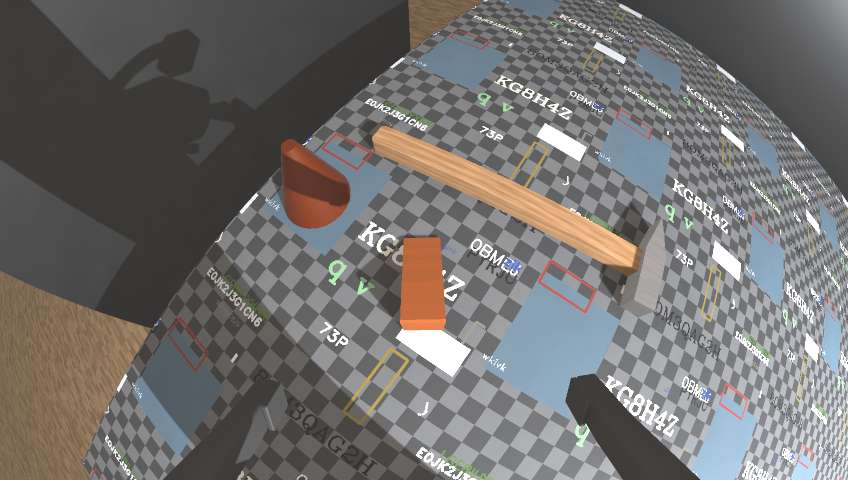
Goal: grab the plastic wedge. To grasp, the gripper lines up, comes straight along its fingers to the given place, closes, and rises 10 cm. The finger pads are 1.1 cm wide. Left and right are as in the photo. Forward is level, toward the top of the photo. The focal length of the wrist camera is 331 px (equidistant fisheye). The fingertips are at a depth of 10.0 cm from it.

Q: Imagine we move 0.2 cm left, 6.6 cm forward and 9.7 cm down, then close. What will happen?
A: It's held firmly, and lifts cleanly.

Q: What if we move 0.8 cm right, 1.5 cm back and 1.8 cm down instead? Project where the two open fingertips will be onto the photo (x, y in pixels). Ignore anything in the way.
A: (320, 430) and (568, 421)

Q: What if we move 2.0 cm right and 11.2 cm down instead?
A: (382, 386) and (528, 380)

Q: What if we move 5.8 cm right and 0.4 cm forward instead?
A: (452, 389) and (684, 356)

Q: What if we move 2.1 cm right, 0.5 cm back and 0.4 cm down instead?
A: (343, 413) and (612, 395)

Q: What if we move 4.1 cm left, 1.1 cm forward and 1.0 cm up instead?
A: (183, 347) and (453, 366)

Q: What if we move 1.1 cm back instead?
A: (284, 423) and (568, 419)

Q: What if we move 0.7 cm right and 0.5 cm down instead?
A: (310, 395) and (579, 386)
